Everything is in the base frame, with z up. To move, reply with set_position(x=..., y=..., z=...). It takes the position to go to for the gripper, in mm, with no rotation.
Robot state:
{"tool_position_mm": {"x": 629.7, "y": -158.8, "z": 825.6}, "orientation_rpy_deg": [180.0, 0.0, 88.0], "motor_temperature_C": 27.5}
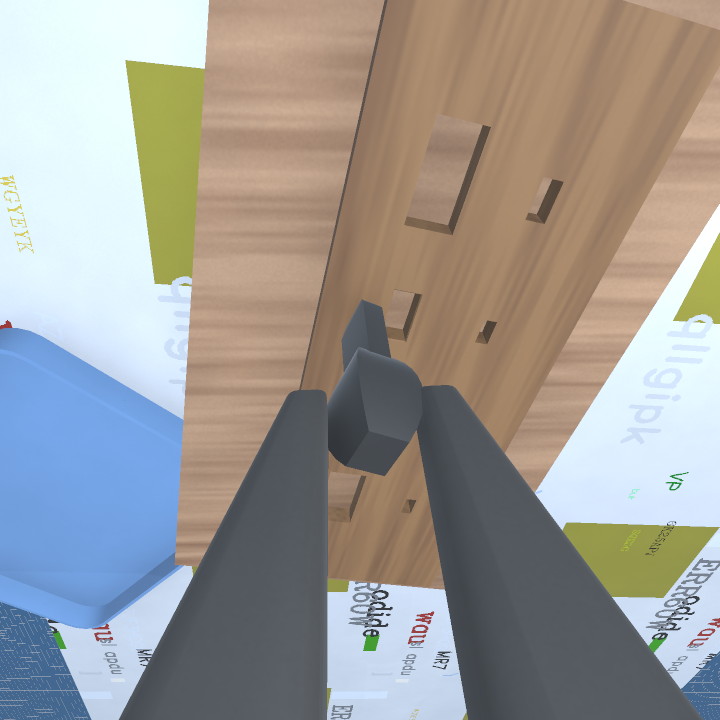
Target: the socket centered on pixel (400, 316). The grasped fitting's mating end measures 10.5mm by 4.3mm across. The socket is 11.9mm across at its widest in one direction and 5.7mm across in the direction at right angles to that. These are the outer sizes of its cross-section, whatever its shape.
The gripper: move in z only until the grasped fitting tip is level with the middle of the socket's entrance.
set_position(x=629.7, y=-158.8, z=824.0)
